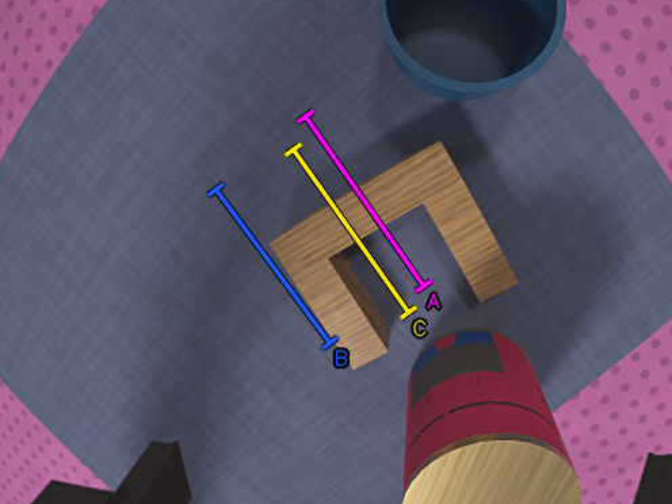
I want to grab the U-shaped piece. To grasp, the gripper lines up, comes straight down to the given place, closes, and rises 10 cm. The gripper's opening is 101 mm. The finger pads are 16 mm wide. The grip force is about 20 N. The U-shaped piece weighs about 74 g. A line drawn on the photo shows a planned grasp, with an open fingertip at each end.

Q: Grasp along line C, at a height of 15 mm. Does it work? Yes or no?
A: Yes
